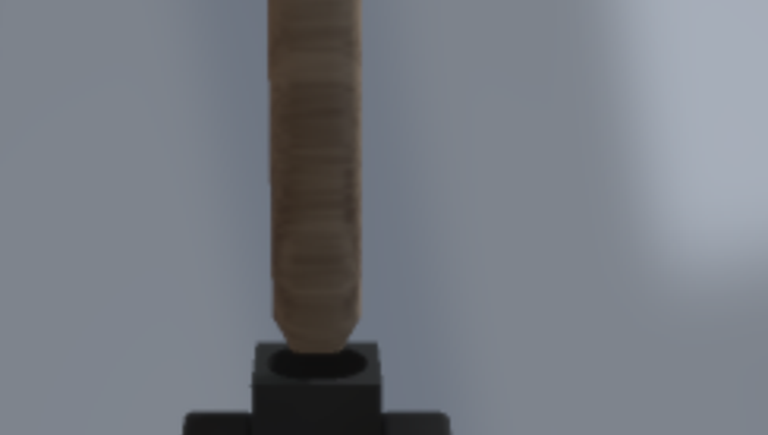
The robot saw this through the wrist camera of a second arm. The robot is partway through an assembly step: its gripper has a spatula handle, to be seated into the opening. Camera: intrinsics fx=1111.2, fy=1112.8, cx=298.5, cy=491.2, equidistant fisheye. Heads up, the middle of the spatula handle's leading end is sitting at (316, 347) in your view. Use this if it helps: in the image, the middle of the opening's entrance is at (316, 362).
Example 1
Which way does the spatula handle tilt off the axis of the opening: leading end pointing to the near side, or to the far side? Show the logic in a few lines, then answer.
If it were straight, the spatula handle would be seen about 66° from end-on
It's seen about 73° from end-on
Its rear end leans 73 - 66 = 7° to the far side, so its leading end points to the near side
Answer: near side
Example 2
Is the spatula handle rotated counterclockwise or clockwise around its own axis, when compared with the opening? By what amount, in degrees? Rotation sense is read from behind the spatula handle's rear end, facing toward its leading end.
2° counterclockwise
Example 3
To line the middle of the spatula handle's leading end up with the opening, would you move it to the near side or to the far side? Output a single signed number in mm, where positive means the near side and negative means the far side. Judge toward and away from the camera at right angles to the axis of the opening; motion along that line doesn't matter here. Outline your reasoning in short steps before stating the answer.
Leading end at (316, 347), opening at (316, 362)
Gap along the axis ≈ 2.8 mm
Pushed straight in, it lands at (316, 368)
Its miss has a component of 6.0 px to the near side
Scale that way ≈ 3.38 px/mm
Offset = 6.0 / 3.38 = 1.8 mm
Answer: -1.8
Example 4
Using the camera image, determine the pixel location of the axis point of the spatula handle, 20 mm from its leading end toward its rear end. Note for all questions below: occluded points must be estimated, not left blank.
(316, 185)
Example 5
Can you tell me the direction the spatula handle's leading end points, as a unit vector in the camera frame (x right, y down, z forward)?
[0.01, 0.91, 0.41]
